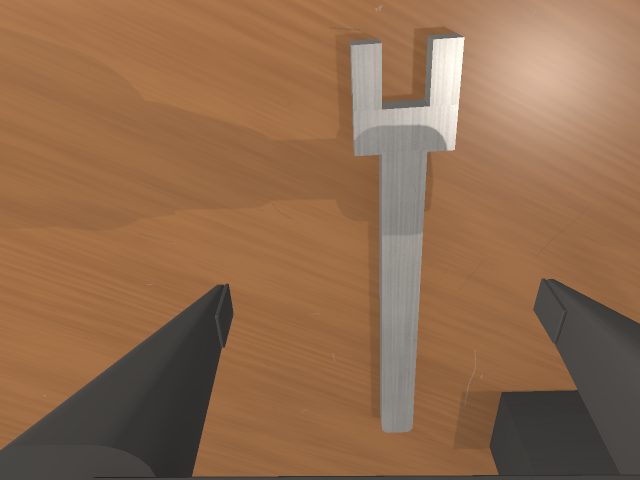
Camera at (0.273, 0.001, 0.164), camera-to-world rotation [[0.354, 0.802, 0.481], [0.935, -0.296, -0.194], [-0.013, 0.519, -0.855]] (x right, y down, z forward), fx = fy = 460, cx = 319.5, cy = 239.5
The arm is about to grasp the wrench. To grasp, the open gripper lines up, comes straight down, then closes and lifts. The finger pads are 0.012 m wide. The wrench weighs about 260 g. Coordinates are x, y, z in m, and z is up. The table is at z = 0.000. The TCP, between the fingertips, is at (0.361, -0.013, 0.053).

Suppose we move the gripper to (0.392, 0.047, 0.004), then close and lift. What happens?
A finger hits the wrench on the way in.
